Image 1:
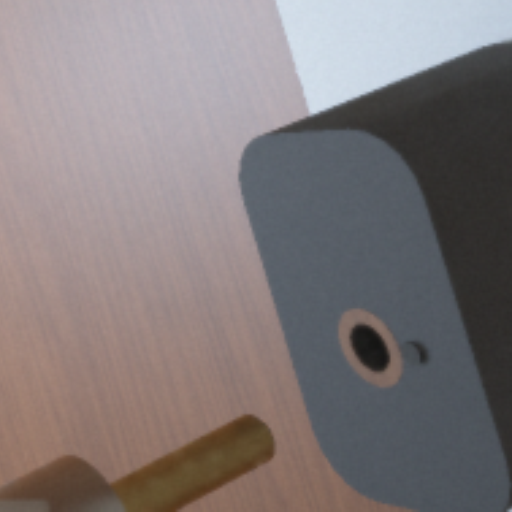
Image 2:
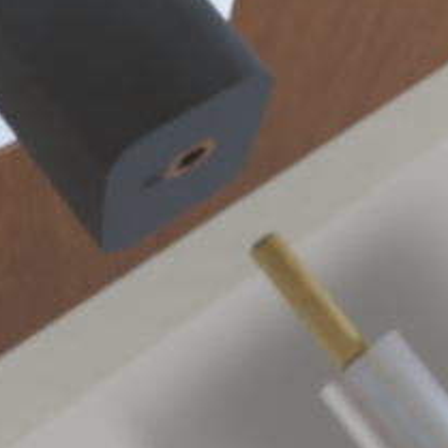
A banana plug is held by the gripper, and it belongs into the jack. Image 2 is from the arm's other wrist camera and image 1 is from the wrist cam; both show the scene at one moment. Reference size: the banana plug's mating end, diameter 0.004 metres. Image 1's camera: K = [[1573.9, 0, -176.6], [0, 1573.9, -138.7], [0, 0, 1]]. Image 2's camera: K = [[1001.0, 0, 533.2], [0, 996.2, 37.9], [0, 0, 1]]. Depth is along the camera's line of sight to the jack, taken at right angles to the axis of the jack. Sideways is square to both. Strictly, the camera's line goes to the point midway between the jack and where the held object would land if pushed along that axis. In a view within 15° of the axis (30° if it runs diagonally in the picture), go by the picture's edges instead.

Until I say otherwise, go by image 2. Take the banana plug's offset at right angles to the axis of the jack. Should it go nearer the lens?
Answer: No

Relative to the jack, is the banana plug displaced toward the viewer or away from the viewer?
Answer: Toward the viewer
